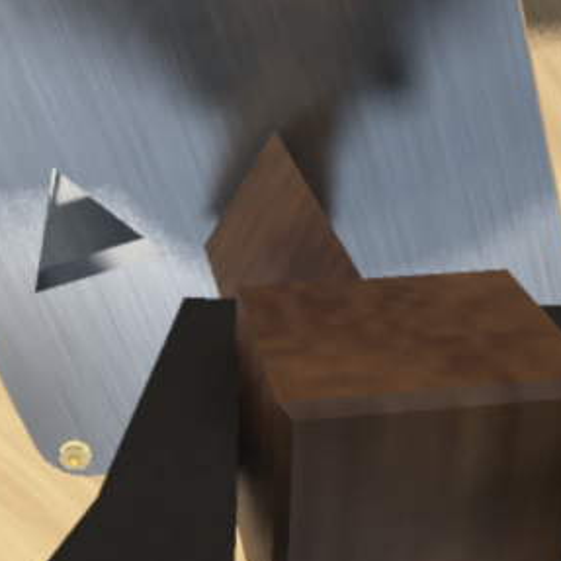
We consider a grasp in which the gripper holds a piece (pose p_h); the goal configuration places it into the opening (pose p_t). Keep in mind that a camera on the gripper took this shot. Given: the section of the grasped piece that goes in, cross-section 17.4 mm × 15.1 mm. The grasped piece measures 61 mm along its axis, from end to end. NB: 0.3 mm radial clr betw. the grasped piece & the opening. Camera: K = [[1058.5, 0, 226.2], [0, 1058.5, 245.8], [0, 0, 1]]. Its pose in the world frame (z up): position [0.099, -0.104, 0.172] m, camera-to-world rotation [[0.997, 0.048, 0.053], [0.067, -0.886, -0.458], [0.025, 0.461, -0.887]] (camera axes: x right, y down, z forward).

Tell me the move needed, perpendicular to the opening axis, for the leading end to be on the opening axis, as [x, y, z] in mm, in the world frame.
[-23.6, -7.5, 0.0]
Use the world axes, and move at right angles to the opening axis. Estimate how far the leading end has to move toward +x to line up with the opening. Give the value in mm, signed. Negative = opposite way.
-23.6
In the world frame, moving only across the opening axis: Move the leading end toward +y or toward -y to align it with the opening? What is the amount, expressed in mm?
-y, 7.5 mm
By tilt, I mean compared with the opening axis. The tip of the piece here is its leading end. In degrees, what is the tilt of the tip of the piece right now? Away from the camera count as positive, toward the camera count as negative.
+3°
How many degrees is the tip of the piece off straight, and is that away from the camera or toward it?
3°, away from the camera
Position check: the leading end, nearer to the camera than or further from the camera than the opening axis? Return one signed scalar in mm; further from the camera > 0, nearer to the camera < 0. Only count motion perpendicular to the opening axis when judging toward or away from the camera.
-7.2
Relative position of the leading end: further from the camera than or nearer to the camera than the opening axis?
Nearer
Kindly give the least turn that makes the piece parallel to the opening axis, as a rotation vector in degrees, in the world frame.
[3, -7, 0]
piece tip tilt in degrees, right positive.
-7
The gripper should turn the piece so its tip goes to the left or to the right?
So the tip goes to the right.
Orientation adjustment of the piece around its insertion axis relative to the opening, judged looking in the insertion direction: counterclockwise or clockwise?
counterclockwise
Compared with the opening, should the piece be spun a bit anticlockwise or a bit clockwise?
anticlockwise
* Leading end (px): [272, 205]
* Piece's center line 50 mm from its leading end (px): [387, 439]
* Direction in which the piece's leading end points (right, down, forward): [-0.15, -0.42, 0.89]
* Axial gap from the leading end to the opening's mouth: 2.7 mm
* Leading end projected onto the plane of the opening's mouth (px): [271, 196]
